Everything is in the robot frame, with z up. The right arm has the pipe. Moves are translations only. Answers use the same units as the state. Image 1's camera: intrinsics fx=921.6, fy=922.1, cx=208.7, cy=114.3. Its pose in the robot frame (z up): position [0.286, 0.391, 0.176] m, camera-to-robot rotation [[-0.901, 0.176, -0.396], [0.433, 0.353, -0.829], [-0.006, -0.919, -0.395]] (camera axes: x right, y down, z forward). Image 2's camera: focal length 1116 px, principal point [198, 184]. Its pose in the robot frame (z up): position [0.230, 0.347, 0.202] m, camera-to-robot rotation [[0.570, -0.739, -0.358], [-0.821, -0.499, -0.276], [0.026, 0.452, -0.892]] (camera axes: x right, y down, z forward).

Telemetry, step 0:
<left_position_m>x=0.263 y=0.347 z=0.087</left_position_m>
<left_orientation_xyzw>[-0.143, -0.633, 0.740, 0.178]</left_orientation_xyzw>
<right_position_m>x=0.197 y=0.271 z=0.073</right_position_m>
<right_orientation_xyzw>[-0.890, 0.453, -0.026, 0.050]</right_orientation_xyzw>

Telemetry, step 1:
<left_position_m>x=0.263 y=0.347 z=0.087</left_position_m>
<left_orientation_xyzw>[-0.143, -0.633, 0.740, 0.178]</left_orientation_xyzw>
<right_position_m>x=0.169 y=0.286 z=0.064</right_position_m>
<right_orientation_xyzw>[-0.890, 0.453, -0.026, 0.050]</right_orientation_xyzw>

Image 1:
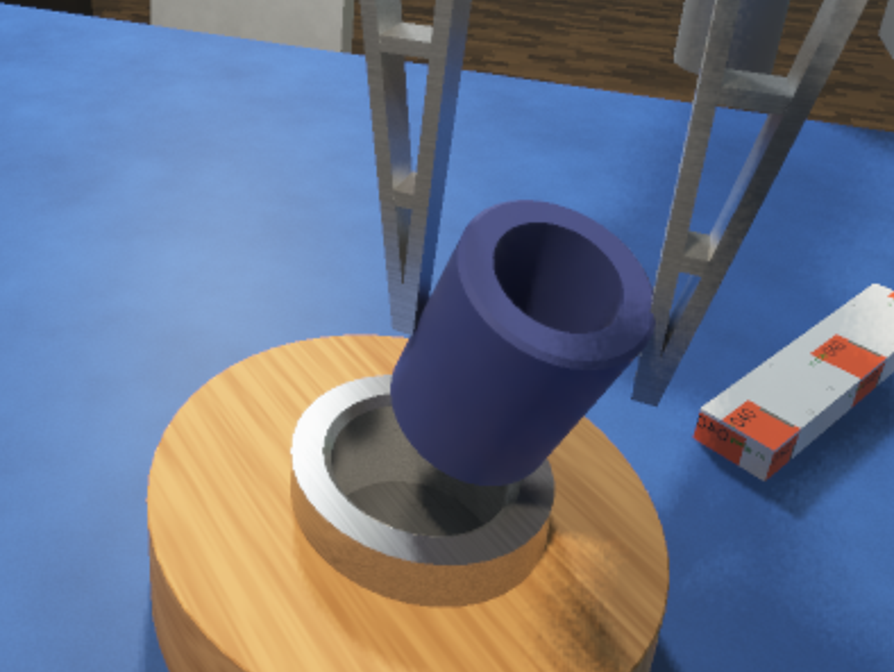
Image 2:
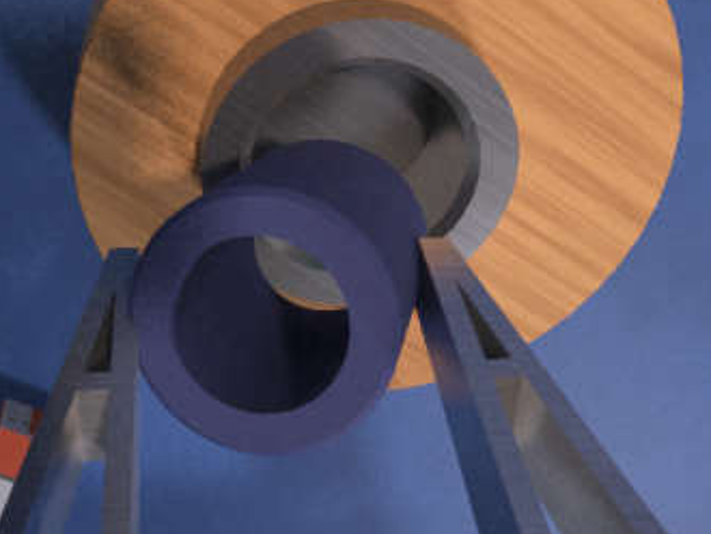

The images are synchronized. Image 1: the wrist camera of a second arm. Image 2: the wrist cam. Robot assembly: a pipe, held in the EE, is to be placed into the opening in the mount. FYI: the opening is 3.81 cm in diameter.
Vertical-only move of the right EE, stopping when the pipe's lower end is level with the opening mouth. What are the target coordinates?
x=0.169 y=0.286 z=0.051

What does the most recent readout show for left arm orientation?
[-0.143, -0.633, 0.740, 0.178]
